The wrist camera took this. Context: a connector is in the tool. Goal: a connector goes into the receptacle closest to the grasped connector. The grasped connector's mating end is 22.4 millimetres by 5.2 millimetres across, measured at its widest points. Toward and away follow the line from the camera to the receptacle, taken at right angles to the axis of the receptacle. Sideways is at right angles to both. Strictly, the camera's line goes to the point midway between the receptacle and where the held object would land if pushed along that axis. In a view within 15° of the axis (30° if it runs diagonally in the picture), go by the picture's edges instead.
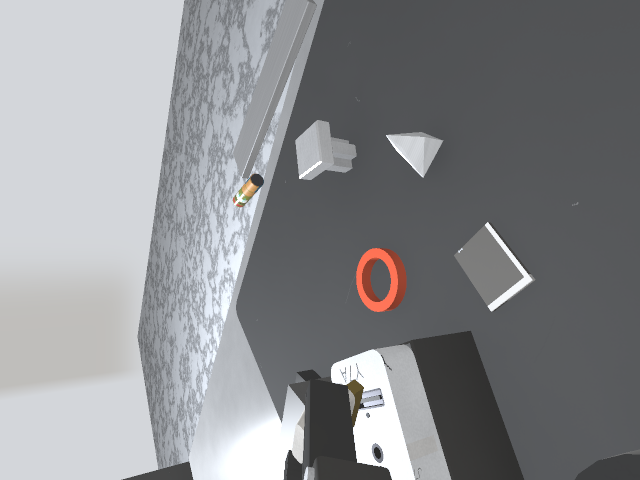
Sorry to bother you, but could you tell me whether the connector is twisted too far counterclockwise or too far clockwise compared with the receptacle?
Counterclockwise
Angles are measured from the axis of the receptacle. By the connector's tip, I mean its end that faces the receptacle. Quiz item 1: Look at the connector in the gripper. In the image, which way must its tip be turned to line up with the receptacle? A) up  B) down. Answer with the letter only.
B
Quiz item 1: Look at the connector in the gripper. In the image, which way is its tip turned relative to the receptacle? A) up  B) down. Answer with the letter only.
A
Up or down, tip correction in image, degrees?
Down 17°
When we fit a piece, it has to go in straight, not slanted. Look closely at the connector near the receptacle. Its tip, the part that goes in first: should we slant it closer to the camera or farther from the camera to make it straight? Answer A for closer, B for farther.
A
